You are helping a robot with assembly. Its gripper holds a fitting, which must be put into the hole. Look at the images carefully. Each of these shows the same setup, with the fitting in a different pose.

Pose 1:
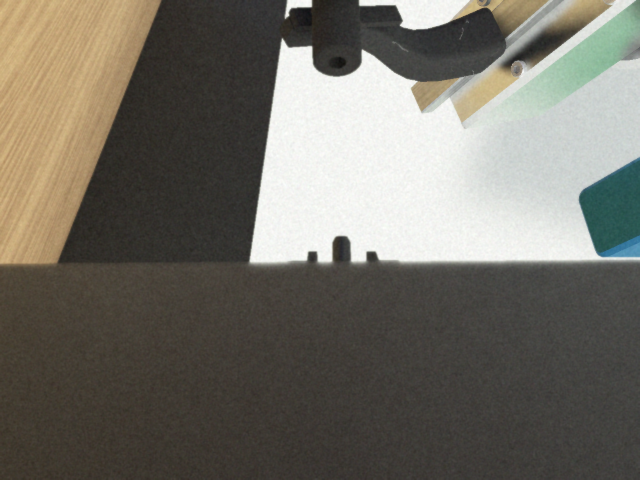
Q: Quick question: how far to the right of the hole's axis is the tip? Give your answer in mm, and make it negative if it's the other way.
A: -0.2
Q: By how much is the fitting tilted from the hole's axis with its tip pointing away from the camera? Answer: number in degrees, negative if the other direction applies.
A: -8
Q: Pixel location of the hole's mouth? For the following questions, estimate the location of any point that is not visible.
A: [337, 62]
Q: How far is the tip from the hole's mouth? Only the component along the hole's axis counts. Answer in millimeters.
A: 39.4 mm

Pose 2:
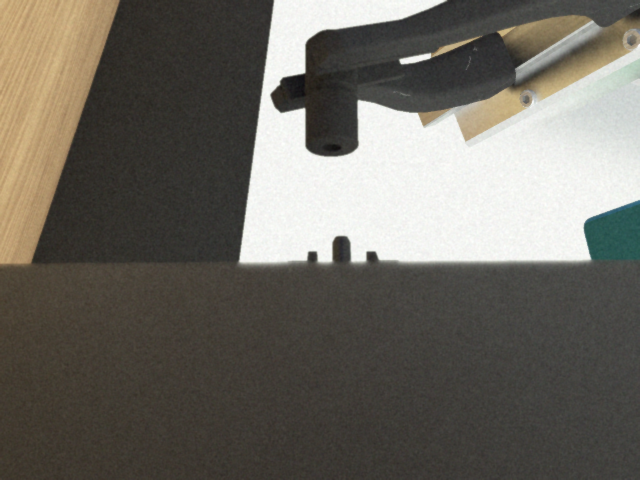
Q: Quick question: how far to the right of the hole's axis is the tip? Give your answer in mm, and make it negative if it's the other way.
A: 1.6
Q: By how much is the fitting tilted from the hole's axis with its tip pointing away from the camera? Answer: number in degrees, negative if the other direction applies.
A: 0
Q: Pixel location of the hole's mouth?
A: [331, 147]
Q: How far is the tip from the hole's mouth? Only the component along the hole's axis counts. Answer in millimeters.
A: 18.0 mm

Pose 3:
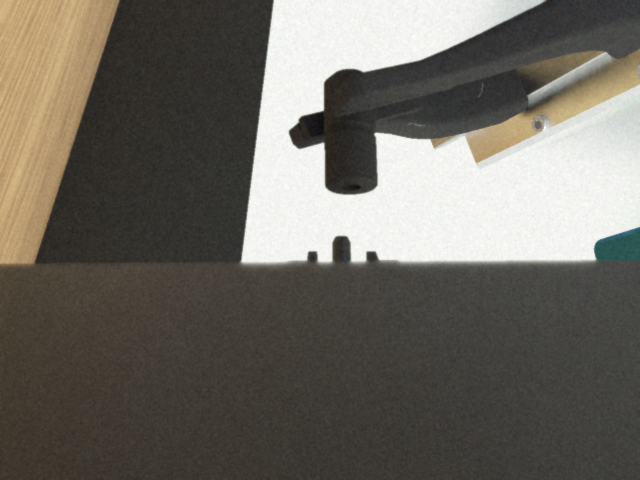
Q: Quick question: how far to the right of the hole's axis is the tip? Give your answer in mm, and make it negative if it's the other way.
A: -2.2
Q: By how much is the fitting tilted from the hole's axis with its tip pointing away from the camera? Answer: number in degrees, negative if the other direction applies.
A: 0
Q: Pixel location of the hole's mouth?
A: [351, 187]
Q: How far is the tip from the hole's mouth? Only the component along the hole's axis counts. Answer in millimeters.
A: 10.9 mm

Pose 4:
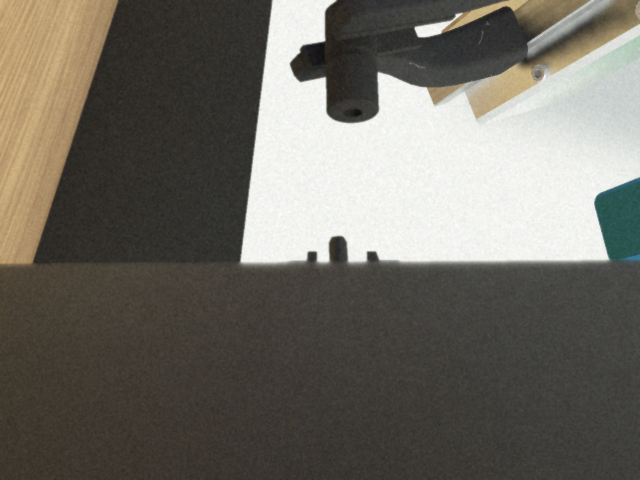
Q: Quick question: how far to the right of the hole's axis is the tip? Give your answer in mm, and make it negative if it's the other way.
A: -3.6
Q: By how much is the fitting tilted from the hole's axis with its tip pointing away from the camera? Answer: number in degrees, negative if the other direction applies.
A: -2
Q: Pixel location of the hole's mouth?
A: [352, 113]
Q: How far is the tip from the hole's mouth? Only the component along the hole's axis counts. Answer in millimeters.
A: 25.4 mm
